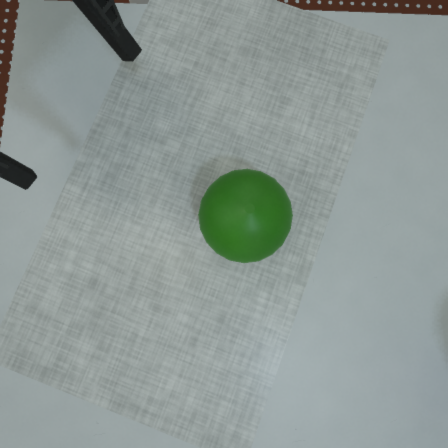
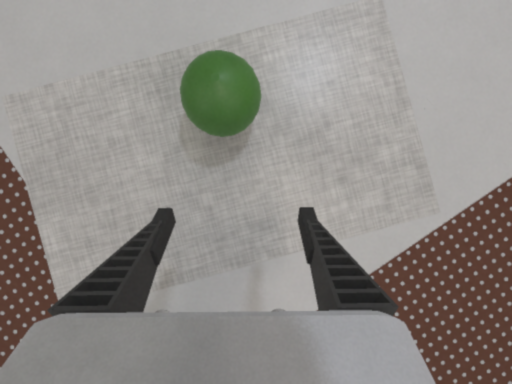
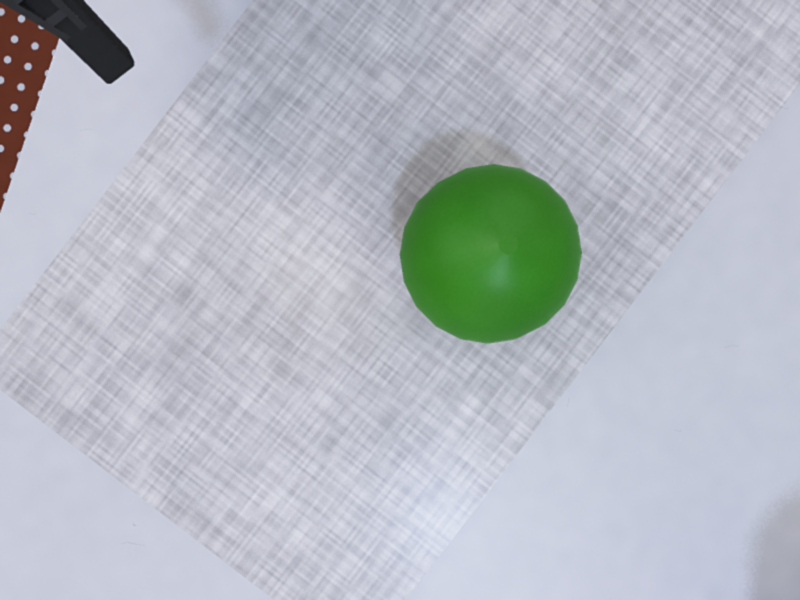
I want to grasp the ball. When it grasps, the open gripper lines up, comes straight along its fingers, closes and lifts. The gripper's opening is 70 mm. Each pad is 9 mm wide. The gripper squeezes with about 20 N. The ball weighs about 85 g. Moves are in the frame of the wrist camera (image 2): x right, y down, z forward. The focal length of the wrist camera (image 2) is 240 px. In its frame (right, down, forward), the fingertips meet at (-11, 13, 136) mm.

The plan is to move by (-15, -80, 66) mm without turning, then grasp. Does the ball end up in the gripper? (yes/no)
yes
